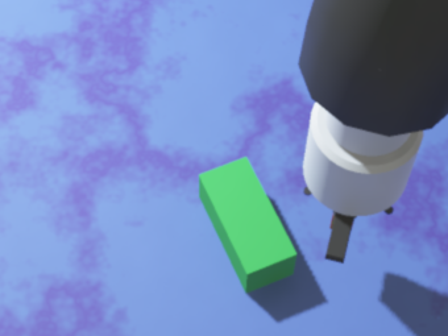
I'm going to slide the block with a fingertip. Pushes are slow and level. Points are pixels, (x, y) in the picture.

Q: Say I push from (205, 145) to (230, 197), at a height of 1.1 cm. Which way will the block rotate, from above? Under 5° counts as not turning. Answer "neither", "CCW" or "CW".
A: neither
